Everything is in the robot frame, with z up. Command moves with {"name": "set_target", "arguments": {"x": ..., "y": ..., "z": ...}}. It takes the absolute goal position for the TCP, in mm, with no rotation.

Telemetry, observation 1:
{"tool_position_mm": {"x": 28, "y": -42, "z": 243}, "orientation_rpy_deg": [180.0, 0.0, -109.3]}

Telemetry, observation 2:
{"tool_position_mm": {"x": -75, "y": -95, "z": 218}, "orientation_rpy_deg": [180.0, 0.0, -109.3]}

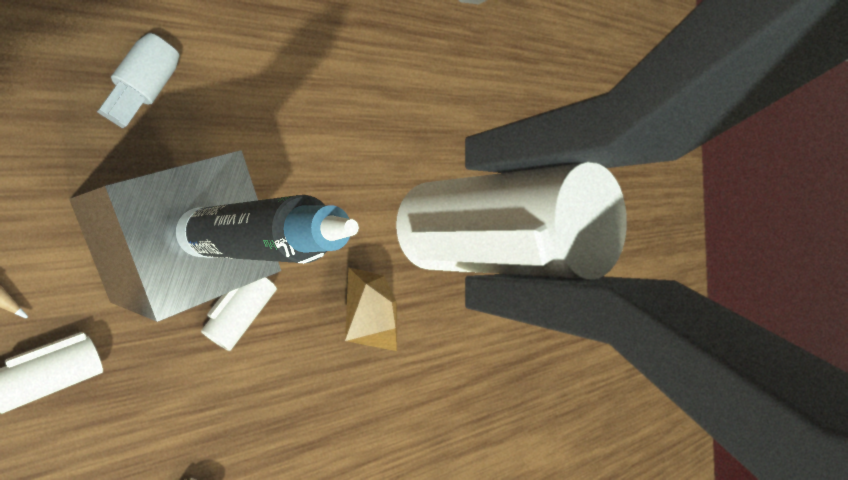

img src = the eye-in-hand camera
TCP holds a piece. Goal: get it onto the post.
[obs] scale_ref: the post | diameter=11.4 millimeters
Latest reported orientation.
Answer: [180.0, 0.0, -109.3]
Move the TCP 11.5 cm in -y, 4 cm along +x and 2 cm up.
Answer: {"name": "set_target", "arguments": {"x": -35, "y": -210, "z": 238}}
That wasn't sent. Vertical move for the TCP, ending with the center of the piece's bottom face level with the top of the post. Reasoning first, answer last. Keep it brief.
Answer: Now at {"x": -75, "y": -95, "z": 218}
Move by {"x": 0, "y": 0, "z": -23}
x: -75 + 0 = -75
y: -95 + 0 = -95
z: 218 - 23 = 195
So: {"name": "set_target", "arguments": {"x": -75, "y": -95, "z": 195}}
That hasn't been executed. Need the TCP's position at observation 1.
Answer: {"x": 28, "y": -42, "z": 243}
